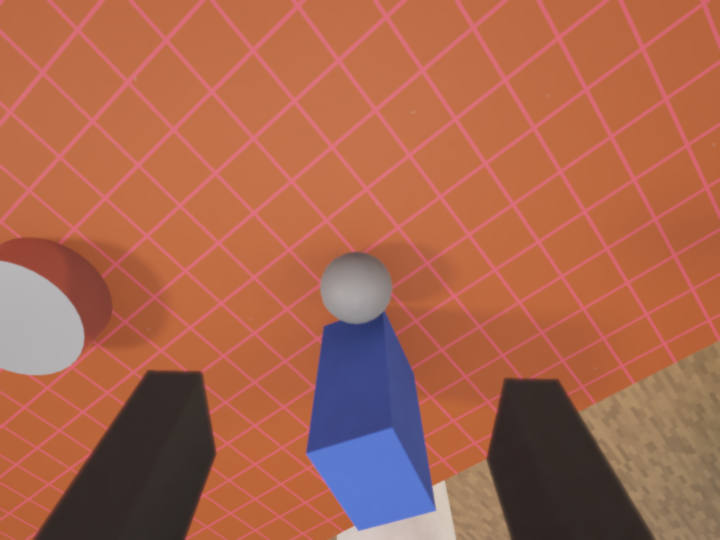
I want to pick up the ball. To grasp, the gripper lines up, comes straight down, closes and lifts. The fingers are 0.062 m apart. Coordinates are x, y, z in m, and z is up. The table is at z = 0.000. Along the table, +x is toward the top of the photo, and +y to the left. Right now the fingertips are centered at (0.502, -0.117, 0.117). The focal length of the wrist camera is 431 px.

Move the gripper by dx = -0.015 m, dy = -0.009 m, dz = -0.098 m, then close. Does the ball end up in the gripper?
Yes

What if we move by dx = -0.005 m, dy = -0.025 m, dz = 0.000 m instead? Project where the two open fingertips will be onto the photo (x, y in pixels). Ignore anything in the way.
(324, 431) and (602, 437)

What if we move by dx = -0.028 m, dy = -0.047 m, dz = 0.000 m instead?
(418, 498) and (668, 503)

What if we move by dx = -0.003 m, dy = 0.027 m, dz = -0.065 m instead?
(192, 283) and (367, 287)
